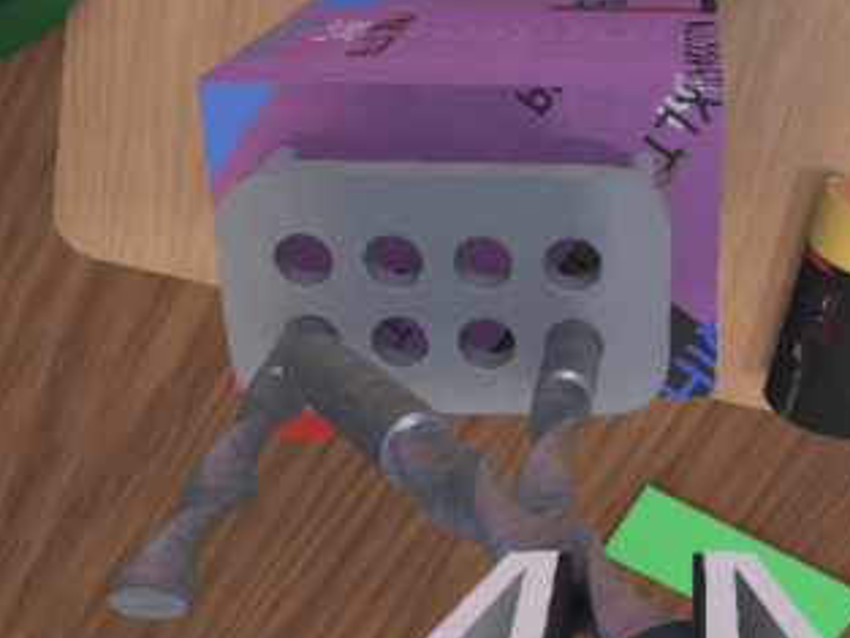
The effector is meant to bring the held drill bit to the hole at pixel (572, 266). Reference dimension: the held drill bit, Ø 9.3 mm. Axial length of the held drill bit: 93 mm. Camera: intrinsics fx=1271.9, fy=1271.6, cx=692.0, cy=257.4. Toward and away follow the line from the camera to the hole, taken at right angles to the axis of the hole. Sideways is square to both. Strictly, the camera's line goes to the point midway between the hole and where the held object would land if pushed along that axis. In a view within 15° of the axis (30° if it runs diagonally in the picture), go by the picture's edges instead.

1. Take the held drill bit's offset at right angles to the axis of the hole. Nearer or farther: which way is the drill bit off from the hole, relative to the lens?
Farther
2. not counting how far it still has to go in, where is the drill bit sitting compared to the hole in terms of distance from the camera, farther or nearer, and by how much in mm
farther, 13.6 mm
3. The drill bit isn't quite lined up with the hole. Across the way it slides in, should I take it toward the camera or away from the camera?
toward
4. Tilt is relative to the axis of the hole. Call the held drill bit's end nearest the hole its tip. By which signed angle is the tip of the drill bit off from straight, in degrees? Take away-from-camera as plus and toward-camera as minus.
+23.6°
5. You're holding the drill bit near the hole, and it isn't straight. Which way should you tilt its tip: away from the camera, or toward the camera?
toward
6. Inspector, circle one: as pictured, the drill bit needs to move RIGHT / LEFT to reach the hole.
Right
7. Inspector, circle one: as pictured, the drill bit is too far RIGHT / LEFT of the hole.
Left
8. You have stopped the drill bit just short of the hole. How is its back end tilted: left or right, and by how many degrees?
Right, 25.6°
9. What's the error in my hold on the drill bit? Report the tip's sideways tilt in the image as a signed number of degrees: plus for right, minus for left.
-25.6°
